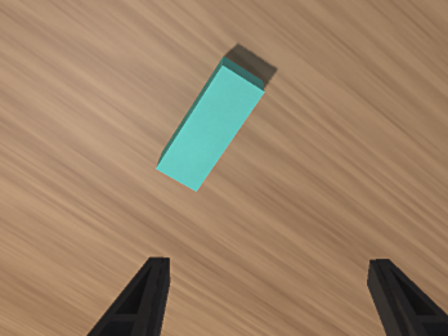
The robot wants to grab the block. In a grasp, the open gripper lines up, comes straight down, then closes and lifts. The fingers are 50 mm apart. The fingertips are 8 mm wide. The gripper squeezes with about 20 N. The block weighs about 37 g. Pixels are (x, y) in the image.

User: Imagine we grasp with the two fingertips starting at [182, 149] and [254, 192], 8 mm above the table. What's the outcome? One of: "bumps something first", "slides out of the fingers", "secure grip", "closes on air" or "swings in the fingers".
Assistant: bumps something first
